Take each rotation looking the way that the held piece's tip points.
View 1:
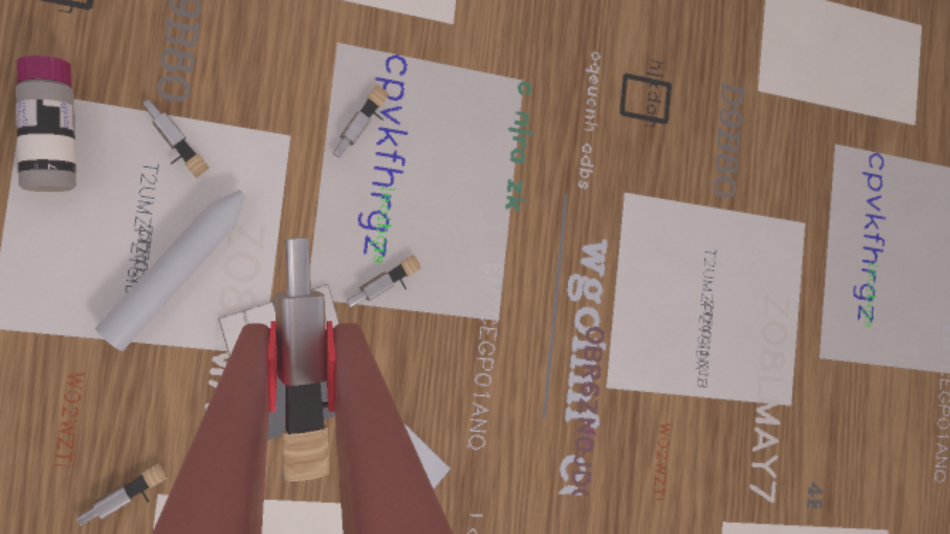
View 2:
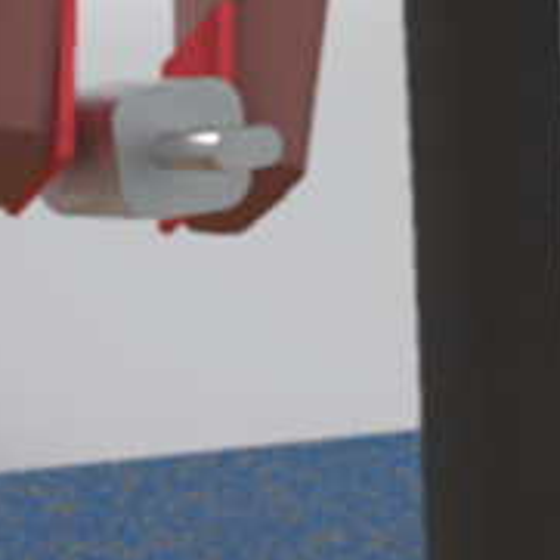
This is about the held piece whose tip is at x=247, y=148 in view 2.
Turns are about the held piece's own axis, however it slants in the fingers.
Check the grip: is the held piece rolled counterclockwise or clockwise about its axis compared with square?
clockwise
